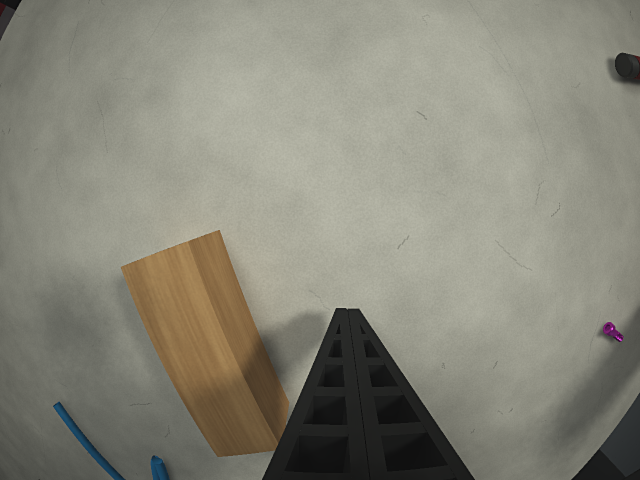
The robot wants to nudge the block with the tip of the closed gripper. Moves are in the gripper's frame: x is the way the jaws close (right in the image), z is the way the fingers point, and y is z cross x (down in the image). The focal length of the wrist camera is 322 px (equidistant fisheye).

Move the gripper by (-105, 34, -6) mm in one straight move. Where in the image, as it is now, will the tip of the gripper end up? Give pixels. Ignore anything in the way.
(120, 370)

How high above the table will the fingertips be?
15 mm

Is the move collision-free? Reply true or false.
false
